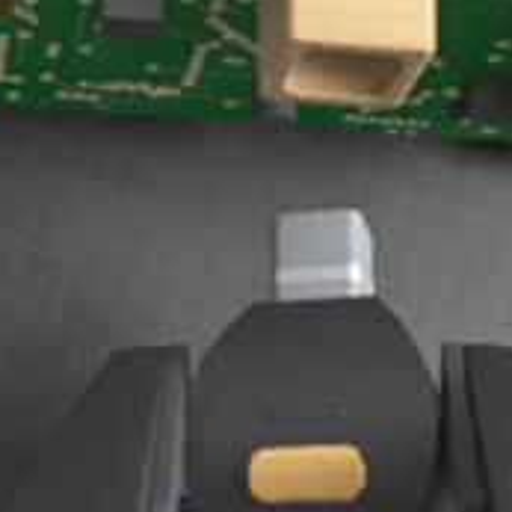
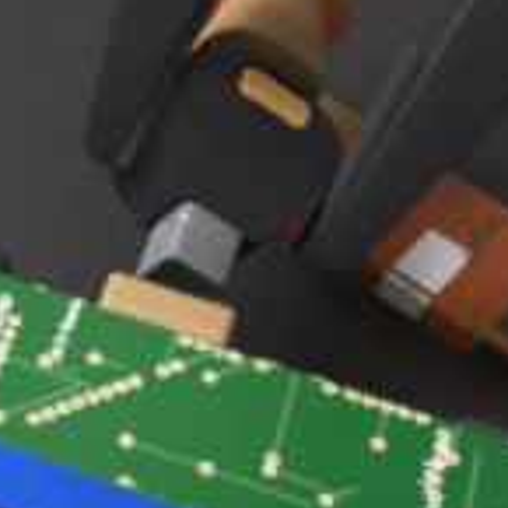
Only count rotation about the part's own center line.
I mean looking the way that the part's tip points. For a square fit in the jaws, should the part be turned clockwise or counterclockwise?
clockwise
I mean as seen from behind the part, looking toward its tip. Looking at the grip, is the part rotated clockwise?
no
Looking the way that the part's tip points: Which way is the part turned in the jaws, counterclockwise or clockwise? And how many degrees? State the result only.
counterclockwise, 10.6°
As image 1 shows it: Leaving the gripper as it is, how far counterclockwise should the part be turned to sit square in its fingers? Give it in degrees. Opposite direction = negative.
-10.6
